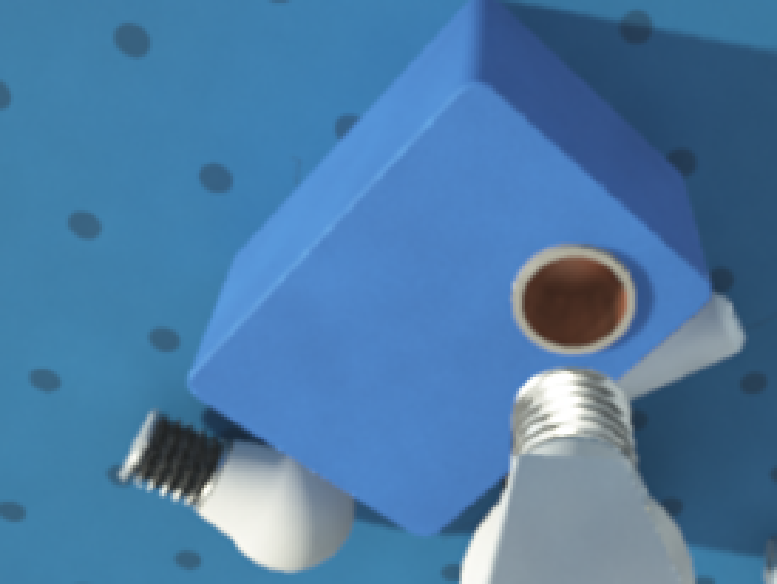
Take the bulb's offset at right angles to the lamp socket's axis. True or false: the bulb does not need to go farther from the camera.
False

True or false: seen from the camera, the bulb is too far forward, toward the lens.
True

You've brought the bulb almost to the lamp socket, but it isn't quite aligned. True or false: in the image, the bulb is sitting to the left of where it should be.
True

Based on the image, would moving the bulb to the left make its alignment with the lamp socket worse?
Yes
